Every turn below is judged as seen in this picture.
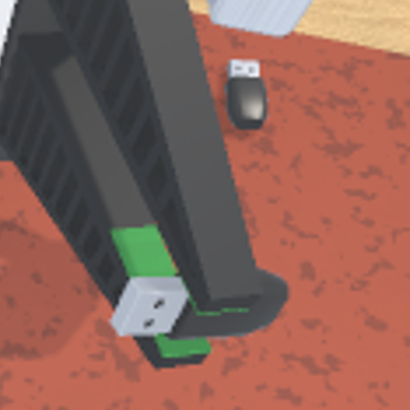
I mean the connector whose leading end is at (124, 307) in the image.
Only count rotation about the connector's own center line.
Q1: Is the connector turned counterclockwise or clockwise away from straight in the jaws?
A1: counterclockwise
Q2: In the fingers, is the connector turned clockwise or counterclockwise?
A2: counterclockwise
